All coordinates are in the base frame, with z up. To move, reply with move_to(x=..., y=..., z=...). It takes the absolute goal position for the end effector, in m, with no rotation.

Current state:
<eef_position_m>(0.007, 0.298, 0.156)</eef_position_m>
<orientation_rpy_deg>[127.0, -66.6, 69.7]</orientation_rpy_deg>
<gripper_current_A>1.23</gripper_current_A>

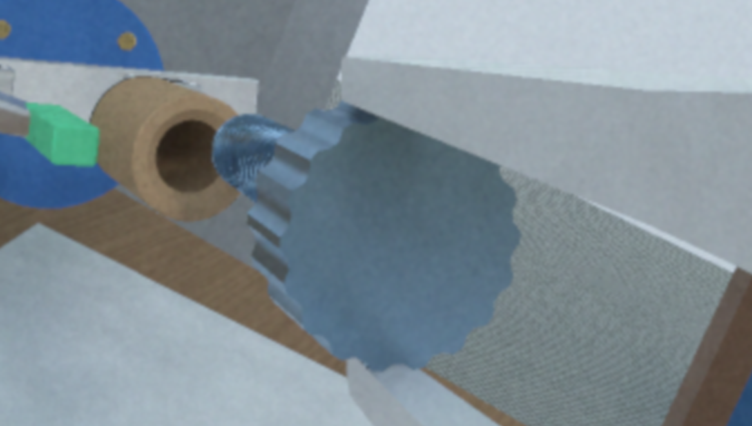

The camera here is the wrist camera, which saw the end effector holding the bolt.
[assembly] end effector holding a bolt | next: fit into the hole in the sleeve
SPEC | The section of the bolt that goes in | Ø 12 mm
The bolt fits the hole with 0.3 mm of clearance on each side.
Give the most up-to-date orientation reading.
[127.0, -66.6, 69.7]
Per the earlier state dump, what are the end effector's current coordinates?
(0.007, 0.298, 0.156)
